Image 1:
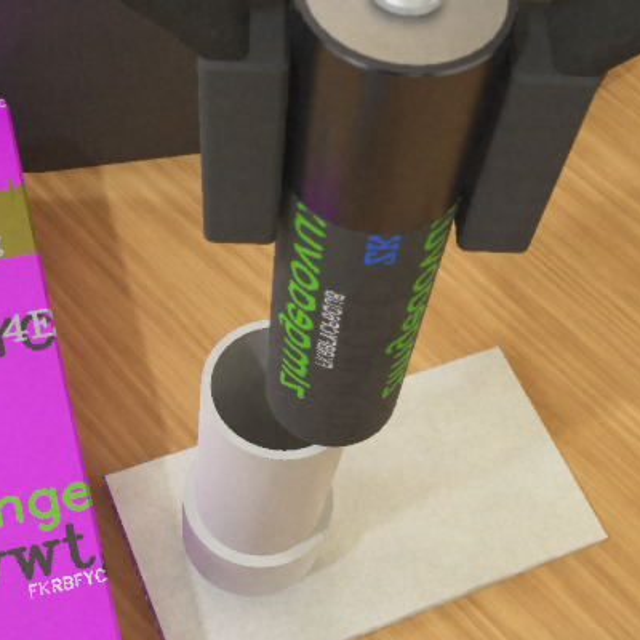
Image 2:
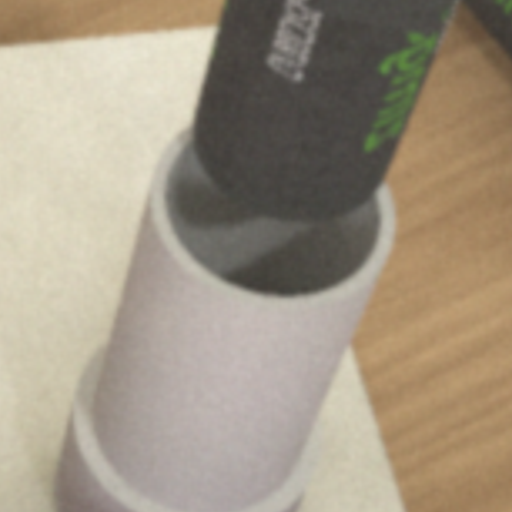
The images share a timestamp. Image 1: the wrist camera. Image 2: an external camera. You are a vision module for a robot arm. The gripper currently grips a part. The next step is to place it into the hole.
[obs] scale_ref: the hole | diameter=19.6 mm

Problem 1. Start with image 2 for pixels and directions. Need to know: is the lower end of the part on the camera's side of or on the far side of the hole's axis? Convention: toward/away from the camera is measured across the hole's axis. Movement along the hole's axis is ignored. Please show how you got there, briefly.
Image 2: tip at (291, 140), hole at (272, 205)
Image 1: tip at (331, 388), hole at (281, 386)
Let g be the gap along the axis, d the offset away from image 2's camera, and s the offset to the right in image 2
s ≈ -0.4 mm
In image 2 it looks 6.1 mm out along the axis: 0.61 g + 0.79 d = 6.1
In image 1 it looks 6.8 mm across the axis (right is positive): 1.0 d + 0.04 s = 6.8
Solving: g = 1.2 mm, d = 6.8 mm
Final answer: far side

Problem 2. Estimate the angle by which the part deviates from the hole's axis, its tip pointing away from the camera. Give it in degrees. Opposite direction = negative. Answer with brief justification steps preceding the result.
If it were straight, the part would be seen about 39° from end-on
It's seen about 36° from end-on
Its tail end leans 39 - 36 = 3° towards the camera, so its tip points away from the camera
Final answer: 3
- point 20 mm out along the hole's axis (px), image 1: (297, 307)
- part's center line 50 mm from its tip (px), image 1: (380, 125)
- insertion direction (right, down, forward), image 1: [-0.10, 0.44, 0.89]
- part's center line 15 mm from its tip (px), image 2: (324, 40)
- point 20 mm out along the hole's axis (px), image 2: (321, 65)
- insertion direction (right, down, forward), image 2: [-0.08, 0.54, 0.84]
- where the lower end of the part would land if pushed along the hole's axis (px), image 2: (288, 147)
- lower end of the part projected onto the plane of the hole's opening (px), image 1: (330, 392)
